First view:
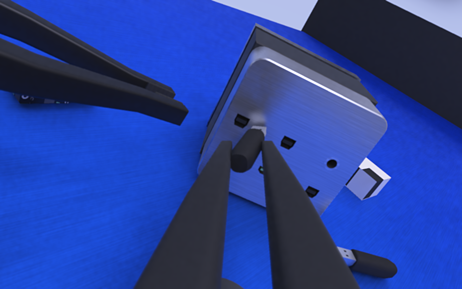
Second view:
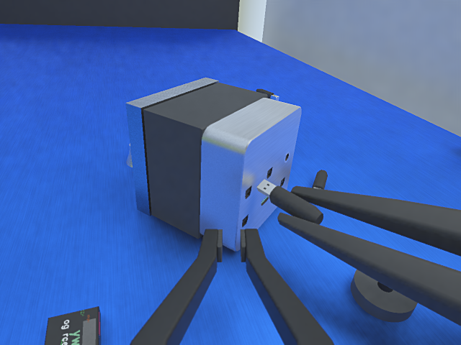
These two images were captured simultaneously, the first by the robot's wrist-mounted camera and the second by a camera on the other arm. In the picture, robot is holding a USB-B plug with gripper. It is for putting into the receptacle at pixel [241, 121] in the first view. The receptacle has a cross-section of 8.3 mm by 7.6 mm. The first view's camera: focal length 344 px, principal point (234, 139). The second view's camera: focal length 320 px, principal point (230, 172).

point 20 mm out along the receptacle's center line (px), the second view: (275, 203)
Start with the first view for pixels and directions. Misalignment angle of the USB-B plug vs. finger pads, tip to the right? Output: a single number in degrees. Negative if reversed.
14.1
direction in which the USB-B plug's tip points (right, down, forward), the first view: [0.28, -0.34, 0.90]
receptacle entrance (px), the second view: (248, 192)
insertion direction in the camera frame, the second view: [-0.84, -0.33, 0.43]
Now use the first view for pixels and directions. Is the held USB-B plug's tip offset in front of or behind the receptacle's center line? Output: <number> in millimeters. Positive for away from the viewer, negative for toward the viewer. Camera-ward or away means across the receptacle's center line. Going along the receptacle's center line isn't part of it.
4.9
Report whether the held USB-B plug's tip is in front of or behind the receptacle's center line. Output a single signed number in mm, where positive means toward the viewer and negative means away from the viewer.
-4.9
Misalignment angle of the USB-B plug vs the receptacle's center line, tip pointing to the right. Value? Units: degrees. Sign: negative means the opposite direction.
12.7
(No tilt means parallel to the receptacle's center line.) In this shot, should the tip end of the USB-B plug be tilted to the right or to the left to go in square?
It should be tilted to the left.
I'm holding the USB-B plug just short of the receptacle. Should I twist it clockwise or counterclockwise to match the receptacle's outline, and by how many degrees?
Clockwise, 26.7 degrees.
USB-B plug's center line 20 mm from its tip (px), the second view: (284, 199)
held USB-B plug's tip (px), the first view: (259, 132)
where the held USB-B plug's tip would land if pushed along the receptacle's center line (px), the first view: (259, 129)
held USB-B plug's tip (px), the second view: (261, 186)
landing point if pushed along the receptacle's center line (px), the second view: (257, 184)
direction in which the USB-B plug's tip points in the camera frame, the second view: [-0.69, -0.42, 0.59]
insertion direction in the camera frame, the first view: [0.06, -0.45, 0.89]
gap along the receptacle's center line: 3.2 mm
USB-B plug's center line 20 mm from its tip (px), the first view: (251, 143)
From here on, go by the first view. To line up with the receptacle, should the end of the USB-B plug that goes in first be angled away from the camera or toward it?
toward
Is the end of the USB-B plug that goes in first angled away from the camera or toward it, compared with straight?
away
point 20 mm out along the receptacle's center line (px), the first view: (239, 136)
